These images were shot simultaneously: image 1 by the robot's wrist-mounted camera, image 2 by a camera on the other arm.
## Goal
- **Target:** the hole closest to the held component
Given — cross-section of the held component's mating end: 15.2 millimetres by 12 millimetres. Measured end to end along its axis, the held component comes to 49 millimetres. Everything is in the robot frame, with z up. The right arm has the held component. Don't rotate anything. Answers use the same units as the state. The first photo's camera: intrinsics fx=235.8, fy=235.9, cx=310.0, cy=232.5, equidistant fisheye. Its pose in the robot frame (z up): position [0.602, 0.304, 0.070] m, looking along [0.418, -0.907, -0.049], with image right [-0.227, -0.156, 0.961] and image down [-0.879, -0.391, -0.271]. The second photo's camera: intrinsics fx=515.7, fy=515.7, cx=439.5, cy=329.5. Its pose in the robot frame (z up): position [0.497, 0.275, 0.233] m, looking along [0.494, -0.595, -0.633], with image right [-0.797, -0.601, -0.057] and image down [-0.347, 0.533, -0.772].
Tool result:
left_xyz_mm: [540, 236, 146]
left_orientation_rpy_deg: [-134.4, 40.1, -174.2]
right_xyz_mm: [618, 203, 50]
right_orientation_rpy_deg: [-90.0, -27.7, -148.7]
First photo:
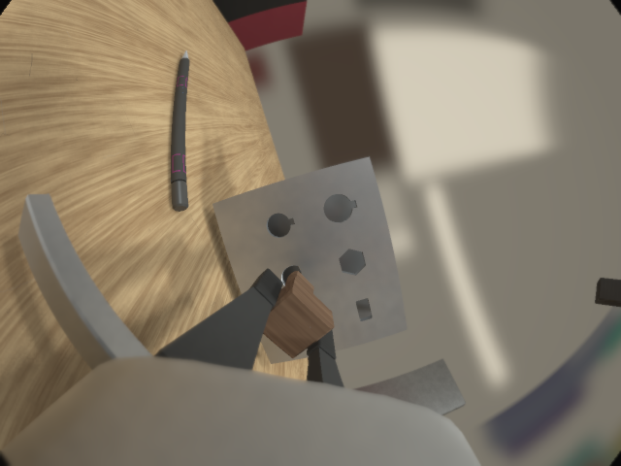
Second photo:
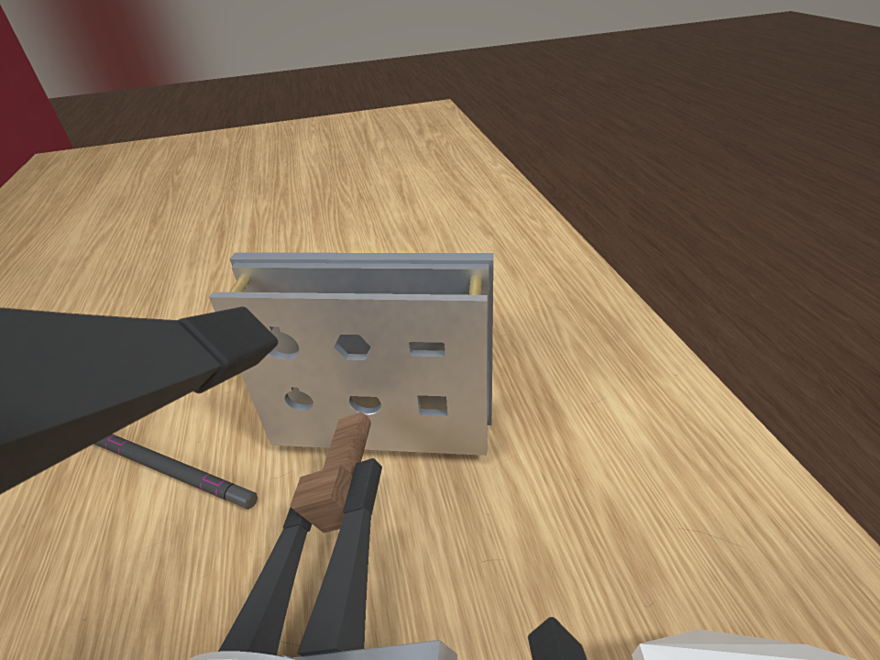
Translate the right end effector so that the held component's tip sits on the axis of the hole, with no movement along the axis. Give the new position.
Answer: [617, 203, 45]
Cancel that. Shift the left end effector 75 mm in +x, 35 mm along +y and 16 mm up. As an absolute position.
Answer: [615, 271, 162]
